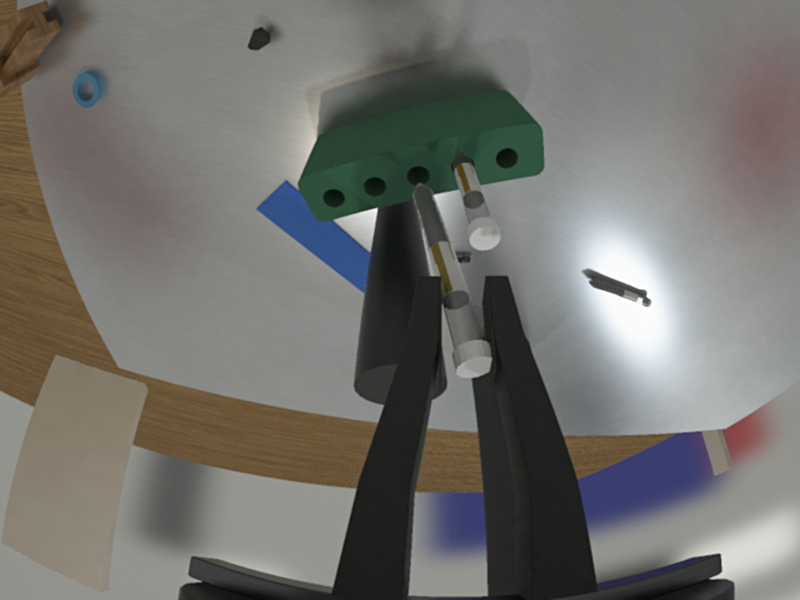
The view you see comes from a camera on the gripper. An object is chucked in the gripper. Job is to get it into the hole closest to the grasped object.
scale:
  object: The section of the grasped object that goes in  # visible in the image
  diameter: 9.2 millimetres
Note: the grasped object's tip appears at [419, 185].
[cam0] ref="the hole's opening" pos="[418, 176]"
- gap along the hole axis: 6 mm
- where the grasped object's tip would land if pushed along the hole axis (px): [418, 178]
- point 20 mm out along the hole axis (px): [420, 198]
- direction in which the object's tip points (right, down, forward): [-0.13, -0.76, 0.64]
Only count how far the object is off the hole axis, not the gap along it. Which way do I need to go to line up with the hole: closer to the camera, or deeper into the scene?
Closer to the camera.
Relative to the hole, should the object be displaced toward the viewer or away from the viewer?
Toward the viewer
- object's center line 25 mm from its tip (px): [429, 214]
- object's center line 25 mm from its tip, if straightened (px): [422, 215]
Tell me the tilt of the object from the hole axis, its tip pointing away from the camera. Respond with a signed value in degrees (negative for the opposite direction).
0
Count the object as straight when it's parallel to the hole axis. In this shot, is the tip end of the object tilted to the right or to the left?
It's tilted to the left.
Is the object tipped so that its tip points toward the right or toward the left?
Its tip points toward the left.
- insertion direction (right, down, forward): [-0.02, -0.77, 0.63]
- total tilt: 6°
